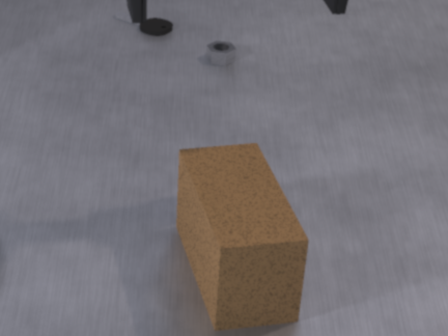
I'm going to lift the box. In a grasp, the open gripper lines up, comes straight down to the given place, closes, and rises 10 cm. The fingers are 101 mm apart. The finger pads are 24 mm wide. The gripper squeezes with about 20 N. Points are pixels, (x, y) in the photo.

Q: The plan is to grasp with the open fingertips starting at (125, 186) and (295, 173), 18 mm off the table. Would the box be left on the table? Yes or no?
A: Yes
